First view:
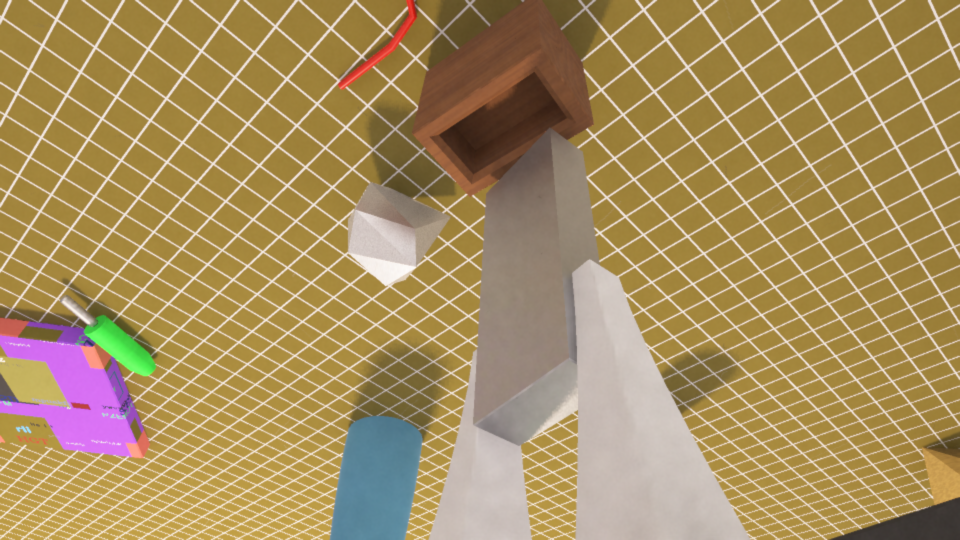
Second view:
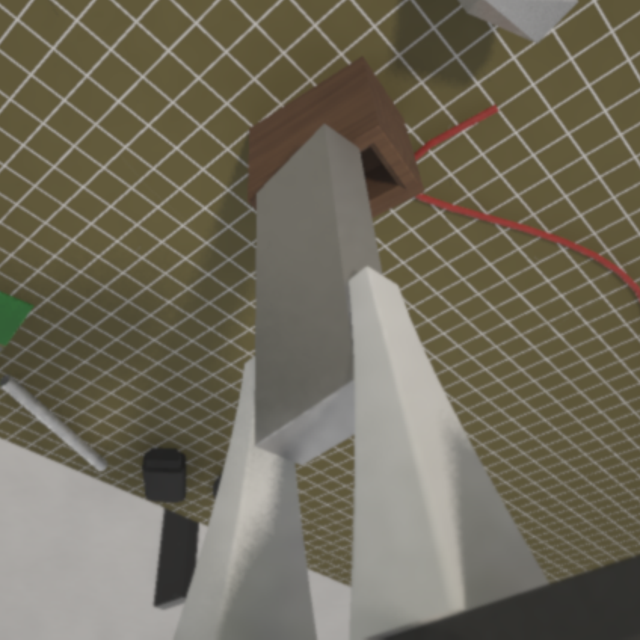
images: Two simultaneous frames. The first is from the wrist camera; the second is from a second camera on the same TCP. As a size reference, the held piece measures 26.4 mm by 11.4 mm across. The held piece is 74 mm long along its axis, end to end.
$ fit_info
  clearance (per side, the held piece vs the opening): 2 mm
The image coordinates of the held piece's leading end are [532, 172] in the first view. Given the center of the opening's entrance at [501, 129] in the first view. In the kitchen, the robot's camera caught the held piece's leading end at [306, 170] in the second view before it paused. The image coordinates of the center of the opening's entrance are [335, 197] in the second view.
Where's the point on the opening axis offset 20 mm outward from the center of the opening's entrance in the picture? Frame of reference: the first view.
[500, 173]
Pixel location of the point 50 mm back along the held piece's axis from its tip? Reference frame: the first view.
[538, 309]
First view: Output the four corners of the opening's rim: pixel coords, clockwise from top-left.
[437, 138], [534, 74], [567, 121], [473, 177]
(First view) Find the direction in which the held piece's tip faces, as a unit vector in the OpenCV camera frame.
[0.04, -0.69, 0.73]
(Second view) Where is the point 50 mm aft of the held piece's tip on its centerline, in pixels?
[318, 320]
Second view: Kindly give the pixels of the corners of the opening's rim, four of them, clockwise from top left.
[272, 205], [371, 149], [399, 189], [303, 239]
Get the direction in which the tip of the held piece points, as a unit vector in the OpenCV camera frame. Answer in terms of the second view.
[0.01, -0.71, 0.70]
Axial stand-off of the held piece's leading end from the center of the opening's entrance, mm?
3.2 mm
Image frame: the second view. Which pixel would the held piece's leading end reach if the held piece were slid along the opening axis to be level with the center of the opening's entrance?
[305, 163]
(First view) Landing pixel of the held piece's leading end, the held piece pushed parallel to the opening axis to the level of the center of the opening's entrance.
[532, 166]
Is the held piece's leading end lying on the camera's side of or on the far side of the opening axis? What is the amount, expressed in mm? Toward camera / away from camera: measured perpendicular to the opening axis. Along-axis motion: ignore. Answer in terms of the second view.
camera's side, 12.2 mm
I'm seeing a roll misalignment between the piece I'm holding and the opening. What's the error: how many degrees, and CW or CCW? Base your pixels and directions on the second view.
16.1° CCW
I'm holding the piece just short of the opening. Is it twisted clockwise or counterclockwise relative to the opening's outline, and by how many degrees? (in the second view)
Counterclockwise, 16.1 degrees.
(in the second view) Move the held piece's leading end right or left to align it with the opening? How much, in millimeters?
right, 6.8 mm
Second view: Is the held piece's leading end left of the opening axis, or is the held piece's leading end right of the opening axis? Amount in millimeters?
left, 6.8 mm
